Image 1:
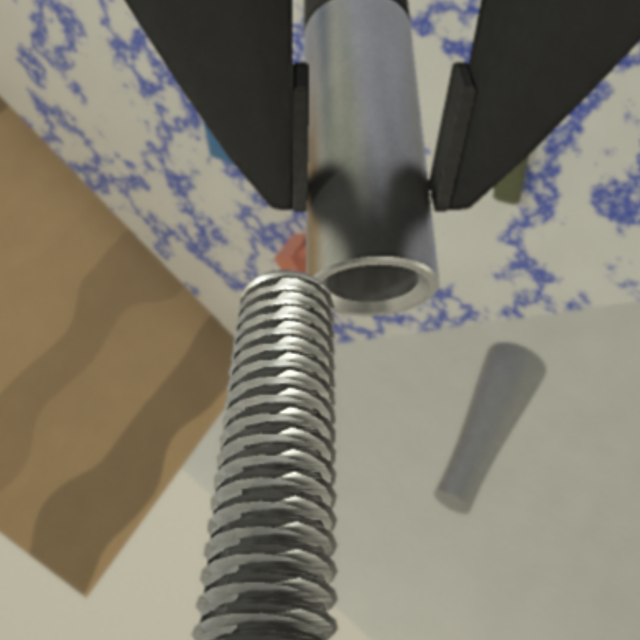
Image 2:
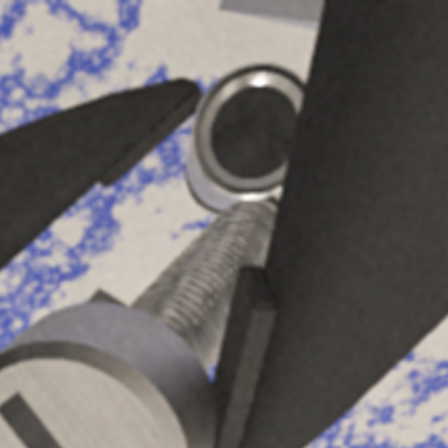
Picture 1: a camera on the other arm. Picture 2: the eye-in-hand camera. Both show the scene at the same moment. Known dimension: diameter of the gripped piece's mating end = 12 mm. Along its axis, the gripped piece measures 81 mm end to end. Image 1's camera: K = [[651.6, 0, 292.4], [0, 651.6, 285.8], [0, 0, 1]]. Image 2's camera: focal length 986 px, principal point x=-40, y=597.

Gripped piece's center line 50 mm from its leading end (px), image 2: x=156, y=352
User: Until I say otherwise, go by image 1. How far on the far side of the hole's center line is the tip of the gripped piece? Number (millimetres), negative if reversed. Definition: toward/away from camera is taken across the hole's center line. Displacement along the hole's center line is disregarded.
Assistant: -10.0
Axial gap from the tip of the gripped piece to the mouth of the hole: 6.1 mm
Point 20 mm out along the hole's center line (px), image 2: x=267, y=114
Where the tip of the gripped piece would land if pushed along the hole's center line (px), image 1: x=287, y=259
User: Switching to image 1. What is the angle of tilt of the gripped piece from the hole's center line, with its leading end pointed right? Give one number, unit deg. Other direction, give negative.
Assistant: 1
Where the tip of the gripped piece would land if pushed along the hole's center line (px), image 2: x=248, y=238
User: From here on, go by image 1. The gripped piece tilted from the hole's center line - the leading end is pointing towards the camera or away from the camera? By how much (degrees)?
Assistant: Away, 21 degrees
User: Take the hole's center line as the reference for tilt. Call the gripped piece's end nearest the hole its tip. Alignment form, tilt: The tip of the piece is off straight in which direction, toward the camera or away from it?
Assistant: The tip is off straight by 21° away from the camera.
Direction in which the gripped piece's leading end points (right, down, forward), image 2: [0.43, -0.52, 0.74]
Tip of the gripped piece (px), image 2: x=250, y=238
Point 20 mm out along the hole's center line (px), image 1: x=381, y=431
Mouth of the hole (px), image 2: x=255, y=131
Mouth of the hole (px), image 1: x=372, y=291
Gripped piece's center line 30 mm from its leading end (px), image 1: x=271, y=532
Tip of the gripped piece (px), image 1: x=286, y=302
